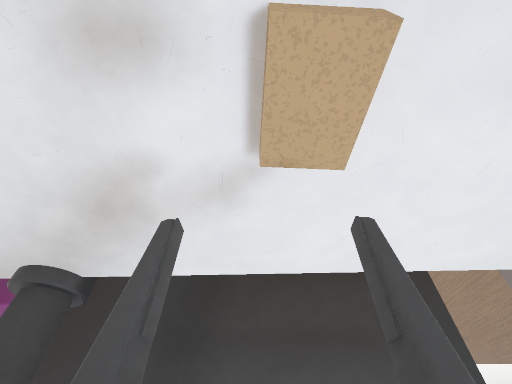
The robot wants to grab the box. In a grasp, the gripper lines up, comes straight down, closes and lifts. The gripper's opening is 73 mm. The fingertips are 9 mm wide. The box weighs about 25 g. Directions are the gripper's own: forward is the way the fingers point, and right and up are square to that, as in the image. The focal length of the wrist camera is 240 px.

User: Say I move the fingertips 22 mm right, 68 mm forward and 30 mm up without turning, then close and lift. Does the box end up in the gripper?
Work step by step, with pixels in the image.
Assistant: Open fingertips: [237, 89] and [374, 84]
Their height above the table: 11 mm
Way in: clear.
The fingers overlap it by 12 mm from their tips.
Width at the pads: 54 mm
Once gripped, the pads press on it head-on.
Weight: about 25 g
Center of mass: [312, 99], 7 mm horizontally from the middle of where it's gripped
The pads can hold that.
Answer: Yes.

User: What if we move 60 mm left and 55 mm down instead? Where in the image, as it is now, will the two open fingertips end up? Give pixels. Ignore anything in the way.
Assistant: [106, 281] and [226, 281]

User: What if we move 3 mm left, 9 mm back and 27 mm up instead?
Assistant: [143, 194] and [370, 191]

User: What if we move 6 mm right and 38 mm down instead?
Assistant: [209, 266] and [345, 266]
